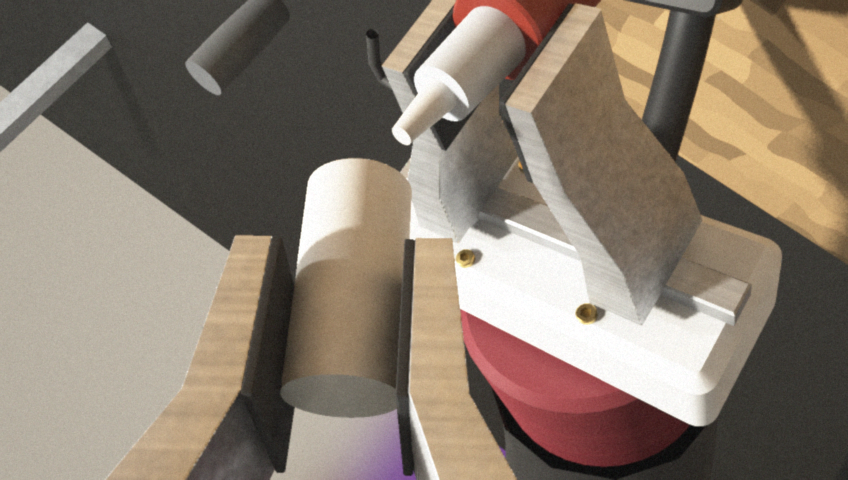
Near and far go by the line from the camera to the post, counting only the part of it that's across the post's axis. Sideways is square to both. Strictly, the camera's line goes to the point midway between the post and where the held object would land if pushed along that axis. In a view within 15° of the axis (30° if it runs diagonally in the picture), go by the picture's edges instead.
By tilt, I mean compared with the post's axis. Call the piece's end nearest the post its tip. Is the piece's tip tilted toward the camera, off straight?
No.
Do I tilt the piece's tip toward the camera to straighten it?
Yes.
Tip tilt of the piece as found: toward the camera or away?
As found, the tip is tilted 19° away from the camera.
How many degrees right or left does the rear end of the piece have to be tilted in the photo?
30° left.
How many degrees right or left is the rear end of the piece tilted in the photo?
30° right.
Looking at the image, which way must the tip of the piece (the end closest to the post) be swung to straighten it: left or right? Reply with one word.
right
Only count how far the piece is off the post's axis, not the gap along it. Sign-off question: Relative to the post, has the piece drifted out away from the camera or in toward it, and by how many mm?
Out away from the camera, 1 mm
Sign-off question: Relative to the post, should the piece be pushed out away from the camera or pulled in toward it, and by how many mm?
In toward the camera, 1 mm
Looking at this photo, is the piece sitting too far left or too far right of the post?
It's sitting too far right.
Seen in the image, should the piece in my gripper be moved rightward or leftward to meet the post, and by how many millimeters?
Leftward, 1 mm
